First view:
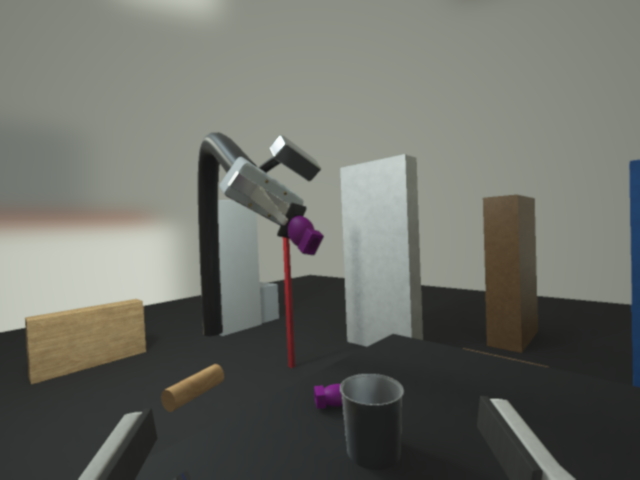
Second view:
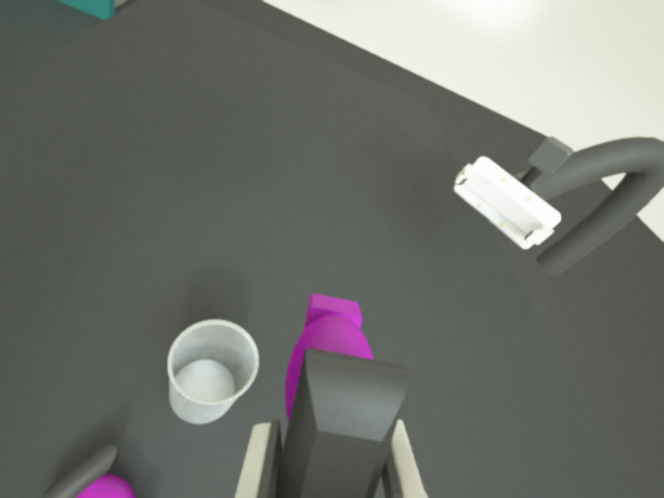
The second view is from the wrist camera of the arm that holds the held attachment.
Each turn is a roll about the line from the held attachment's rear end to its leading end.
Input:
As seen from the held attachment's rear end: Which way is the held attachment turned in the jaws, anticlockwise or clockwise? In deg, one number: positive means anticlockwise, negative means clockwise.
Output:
-14.2

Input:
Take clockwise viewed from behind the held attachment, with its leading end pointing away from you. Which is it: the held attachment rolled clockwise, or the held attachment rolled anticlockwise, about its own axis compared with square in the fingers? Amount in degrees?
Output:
Clockwise, 14.2°

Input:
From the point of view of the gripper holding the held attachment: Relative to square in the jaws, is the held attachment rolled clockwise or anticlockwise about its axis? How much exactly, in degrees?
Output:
Clockwise, 14.2°

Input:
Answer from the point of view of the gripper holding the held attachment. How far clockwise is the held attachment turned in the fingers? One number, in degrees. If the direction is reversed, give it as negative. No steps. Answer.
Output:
14.2
